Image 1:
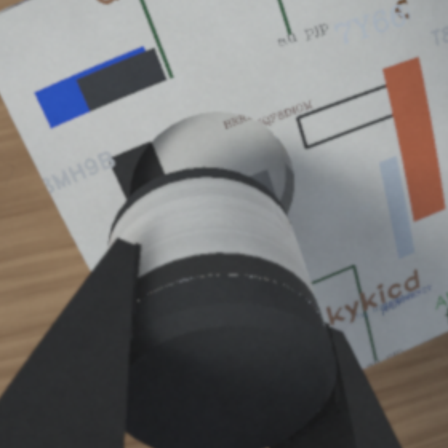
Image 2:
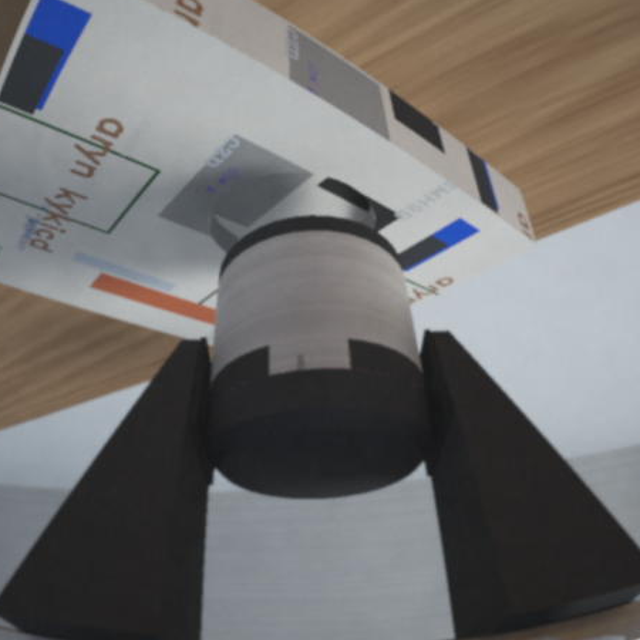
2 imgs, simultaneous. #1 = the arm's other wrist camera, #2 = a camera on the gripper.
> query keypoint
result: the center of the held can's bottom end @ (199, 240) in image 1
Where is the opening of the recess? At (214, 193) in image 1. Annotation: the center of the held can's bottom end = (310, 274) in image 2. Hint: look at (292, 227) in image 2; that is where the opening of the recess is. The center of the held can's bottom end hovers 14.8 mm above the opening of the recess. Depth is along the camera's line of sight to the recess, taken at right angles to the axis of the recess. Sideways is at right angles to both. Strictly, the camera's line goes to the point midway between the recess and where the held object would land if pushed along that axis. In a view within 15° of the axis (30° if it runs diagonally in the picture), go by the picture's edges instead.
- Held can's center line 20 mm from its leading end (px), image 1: (209, 314)
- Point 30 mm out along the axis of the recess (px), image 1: (249, 262)
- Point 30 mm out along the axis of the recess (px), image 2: (296, 361)
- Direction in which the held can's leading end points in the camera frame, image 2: [-0.03, -0.77, 0.64]
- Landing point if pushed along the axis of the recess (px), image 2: (307, 210)
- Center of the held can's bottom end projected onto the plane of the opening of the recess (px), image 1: (187, 208)

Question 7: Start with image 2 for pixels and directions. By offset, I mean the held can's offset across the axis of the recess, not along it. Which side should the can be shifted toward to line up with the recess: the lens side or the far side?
the far side

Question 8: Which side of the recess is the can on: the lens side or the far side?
the lens side

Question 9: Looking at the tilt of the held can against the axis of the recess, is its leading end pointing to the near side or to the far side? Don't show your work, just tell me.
Far side

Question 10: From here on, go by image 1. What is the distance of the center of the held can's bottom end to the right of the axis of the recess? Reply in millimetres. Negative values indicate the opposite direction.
-6.4

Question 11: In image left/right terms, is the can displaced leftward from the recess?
Yes
